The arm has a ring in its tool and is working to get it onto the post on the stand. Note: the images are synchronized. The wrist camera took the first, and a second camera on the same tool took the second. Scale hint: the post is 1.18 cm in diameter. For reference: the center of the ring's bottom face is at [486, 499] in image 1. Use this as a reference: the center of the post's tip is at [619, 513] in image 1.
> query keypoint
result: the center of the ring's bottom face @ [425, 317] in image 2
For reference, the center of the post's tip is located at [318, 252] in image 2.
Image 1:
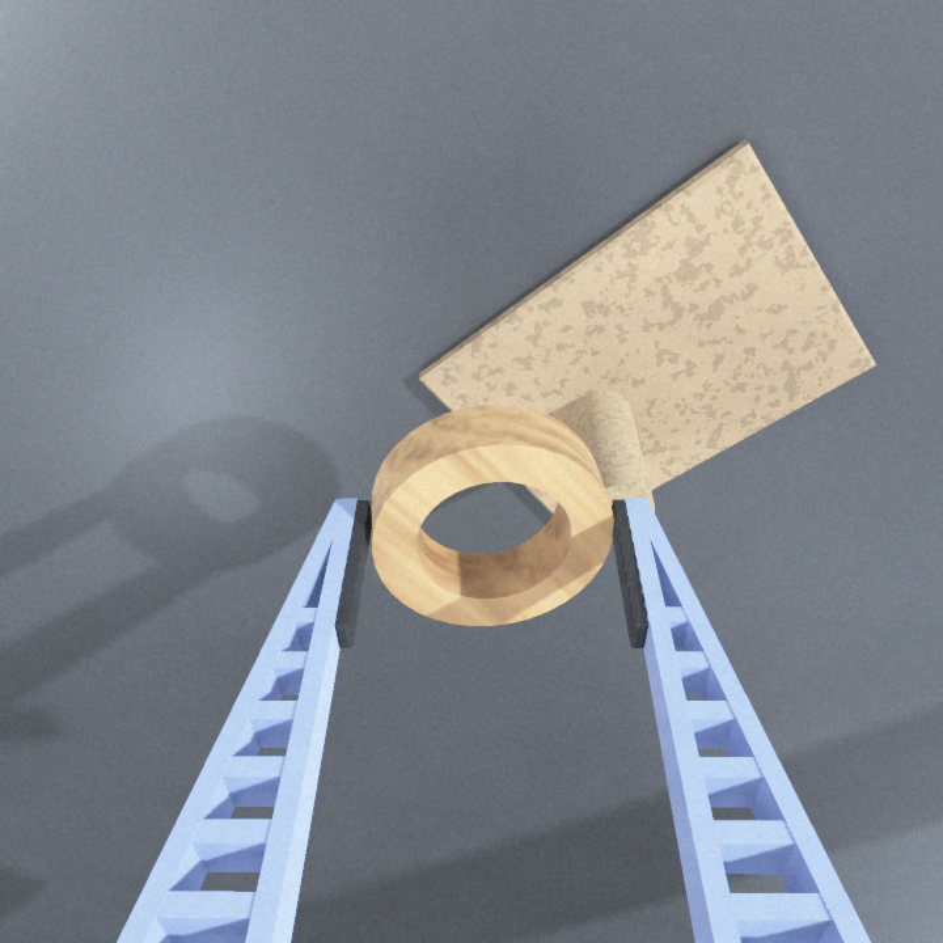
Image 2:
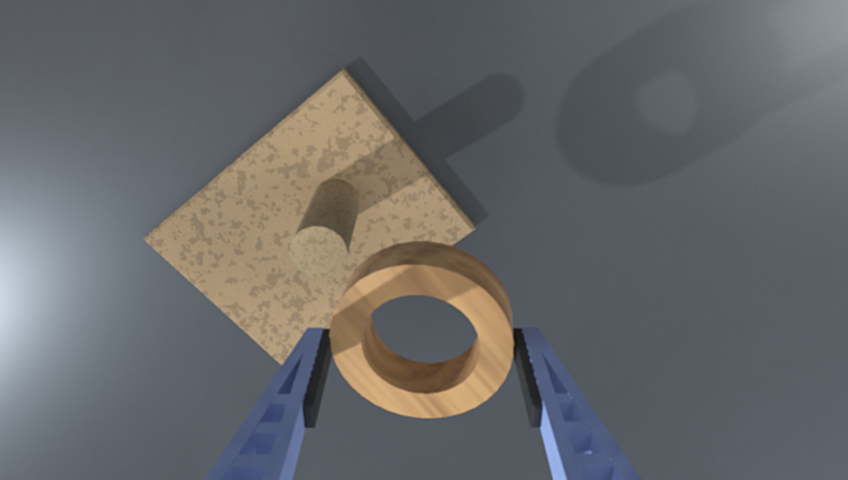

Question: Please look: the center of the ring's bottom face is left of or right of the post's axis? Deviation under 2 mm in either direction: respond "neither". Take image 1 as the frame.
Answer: left
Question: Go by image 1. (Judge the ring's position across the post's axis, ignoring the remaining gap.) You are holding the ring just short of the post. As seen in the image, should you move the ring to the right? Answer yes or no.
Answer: Yes
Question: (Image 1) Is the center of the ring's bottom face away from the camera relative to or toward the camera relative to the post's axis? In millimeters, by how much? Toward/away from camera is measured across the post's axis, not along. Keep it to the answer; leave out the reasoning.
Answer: toward, 12.9 mm
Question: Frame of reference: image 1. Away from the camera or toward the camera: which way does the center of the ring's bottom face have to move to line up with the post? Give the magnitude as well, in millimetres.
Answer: away, 12.9 mm
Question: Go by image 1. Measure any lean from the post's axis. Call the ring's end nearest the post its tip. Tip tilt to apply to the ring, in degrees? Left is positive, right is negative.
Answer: -6.7°
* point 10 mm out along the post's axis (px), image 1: [627, 555]
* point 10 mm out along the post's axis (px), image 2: [310, 275]
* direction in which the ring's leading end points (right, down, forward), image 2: [0.11, -0.43, 0.89]
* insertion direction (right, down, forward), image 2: [0.00, -0.43, 0.90]
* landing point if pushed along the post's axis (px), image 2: [425, 295]
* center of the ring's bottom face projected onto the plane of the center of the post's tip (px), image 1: [486, 464]
